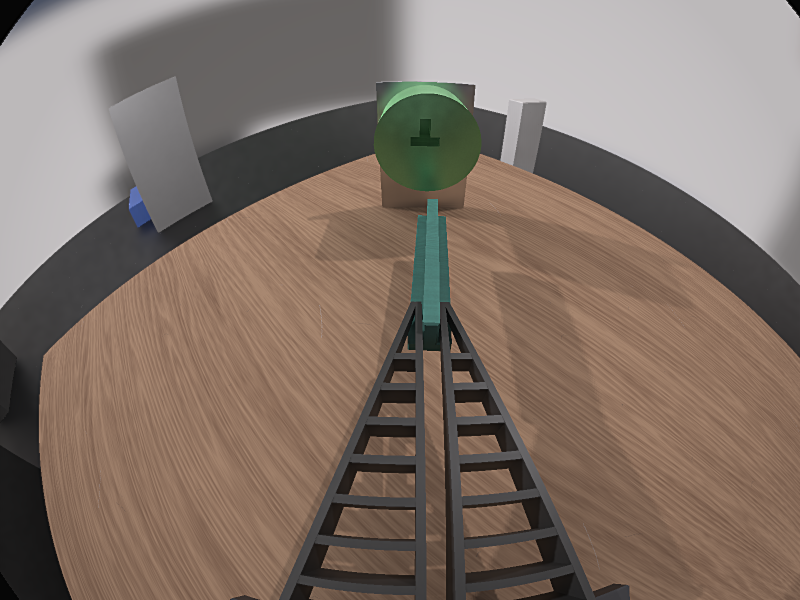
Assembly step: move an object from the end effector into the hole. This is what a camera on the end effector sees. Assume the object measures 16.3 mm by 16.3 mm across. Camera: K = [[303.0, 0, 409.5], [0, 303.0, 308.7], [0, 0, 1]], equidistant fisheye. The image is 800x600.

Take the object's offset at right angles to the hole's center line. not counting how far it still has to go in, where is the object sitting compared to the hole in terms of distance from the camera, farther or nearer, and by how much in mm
farther, 42.4 mm

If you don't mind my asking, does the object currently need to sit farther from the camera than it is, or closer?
closer

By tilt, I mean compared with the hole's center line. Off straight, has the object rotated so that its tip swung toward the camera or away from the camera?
Away from the camera

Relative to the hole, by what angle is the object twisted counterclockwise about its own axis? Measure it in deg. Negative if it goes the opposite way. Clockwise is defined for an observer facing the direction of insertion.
0
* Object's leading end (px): (432, 210)
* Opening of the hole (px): (425, 132)
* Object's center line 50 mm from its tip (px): (431, 264)
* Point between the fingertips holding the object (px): (429, 305)
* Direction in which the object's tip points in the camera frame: [0.06, -0.73, 0.68]
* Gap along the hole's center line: 0.0179 m
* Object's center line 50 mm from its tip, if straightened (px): (437, 266)
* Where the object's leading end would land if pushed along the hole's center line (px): (430, 196)
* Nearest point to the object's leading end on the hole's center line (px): (426, 141)
